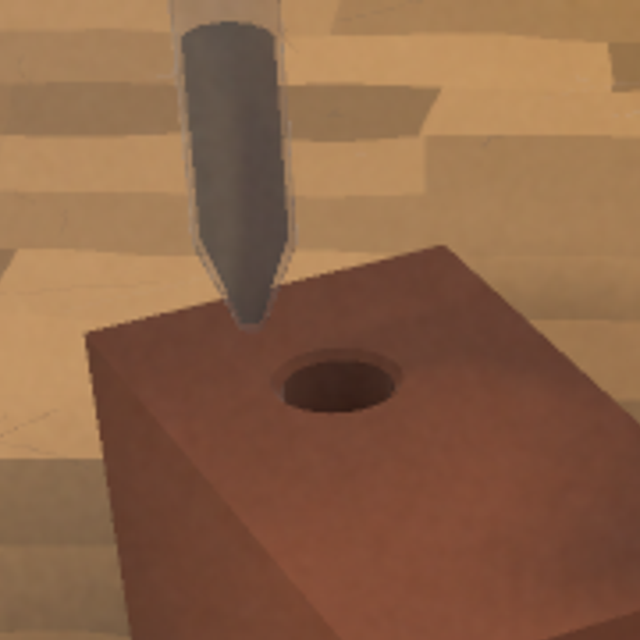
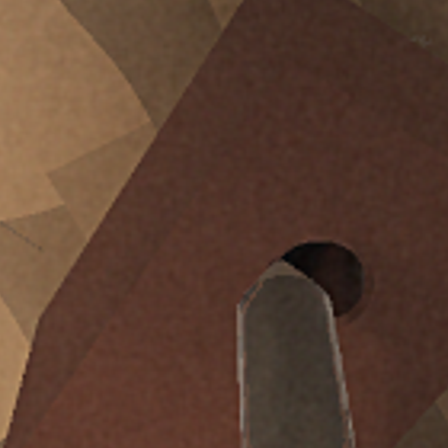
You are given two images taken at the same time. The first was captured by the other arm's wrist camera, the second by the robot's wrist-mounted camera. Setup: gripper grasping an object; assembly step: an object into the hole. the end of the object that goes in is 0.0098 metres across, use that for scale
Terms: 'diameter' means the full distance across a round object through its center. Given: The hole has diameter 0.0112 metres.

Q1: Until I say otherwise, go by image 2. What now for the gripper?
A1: Move the object 4.1 mm to the right and 6.5 mm away from the viewer. Then push it straight in.
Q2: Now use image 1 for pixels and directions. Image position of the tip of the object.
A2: [251, 326]
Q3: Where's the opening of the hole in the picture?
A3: [337, 379]
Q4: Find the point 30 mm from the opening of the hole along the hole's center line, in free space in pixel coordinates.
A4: [310, 84]
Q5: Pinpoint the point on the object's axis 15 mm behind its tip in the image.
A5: [239, 179]
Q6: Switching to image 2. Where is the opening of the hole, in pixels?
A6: [318, 286]
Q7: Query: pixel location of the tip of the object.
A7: [280, 270]
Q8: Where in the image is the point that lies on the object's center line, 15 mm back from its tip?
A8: [288, 351]
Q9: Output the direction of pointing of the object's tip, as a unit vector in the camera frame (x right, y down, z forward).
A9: [-0.02, -0.54, 0.84]
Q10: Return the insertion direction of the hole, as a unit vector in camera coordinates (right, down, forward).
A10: [-0.01, -0.53, 0.85]
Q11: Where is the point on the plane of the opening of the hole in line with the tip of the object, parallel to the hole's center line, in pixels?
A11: [278, 241]
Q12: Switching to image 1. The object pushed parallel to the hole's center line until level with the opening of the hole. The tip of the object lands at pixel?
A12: [258, 386]
